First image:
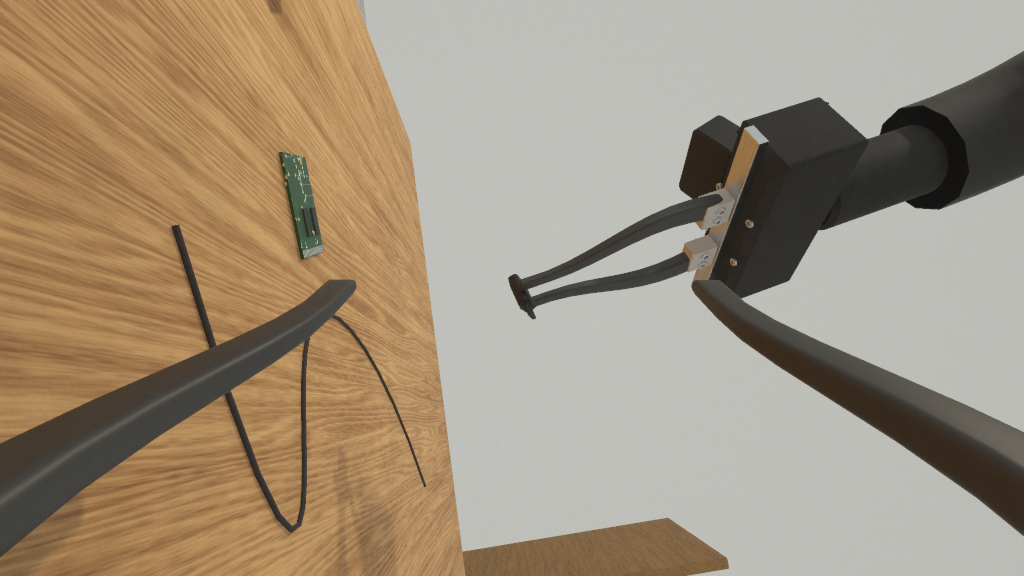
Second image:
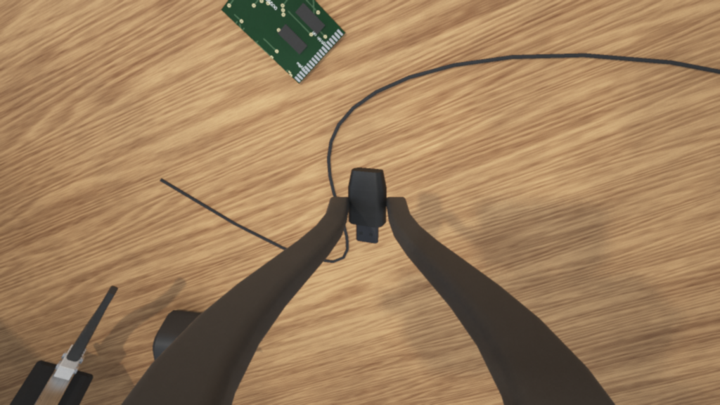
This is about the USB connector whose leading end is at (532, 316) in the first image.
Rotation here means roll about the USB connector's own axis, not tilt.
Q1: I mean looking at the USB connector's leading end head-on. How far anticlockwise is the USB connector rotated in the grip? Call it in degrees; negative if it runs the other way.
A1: 21.0
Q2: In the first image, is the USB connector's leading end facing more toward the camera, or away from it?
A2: Toward
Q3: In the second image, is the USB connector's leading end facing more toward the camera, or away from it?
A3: Away
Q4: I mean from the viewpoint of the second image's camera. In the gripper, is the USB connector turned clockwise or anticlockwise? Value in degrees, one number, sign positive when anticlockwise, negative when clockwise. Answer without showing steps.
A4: -21.0
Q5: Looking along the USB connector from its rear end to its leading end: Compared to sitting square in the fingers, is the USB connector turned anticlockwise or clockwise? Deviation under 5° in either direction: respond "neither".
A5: Clockwise
